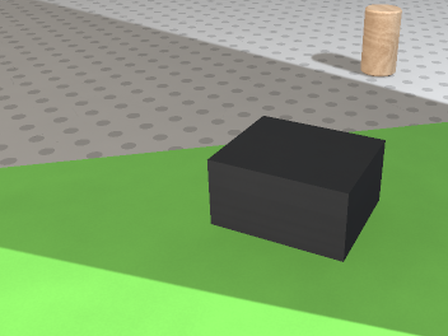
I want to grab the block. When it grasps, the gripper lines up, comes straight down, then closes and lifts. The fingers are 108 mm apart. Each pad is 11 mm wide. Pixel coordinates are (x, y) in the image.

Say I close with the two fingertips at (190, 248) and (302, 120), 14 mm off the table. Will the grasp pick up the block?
Yes.
